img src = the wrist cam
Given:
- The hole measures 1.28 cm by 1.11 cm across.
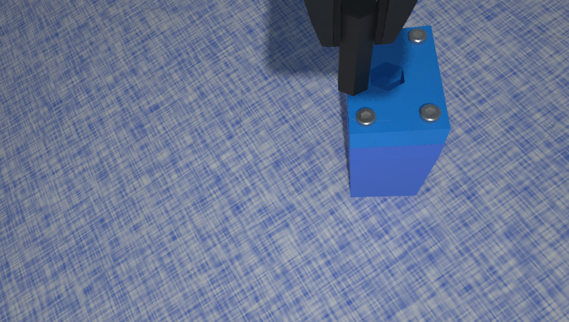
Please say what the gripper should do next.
Tilt the held workpiece's back end 3.0° left and 3.4° towards the camera, pivoting on its tip. Shift the held workpiece 11 mm right and 6 mm away from the camera. Then guide it straight in.
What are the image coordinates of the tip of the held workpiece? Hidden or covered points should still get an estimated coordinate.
(352, 84)
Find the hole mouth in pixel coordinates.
(386, 76)
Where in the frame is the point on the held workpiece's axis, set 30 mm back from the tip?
(358, 9)
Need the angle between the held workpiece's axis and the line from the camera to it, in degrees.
41.0°
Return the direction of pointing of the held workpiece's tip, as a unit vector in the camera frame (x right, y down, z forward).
[0.10, 0.50, 0.86]
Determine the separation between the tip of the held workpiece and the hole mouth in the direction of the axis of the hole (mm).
3 mm
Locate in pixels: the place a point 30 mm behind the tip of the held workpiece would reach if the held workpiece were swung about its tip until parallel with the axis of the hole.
(351, 14)
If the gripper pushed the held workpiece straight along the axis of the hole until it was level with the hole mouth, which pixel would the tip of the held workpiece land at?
(352, 90)
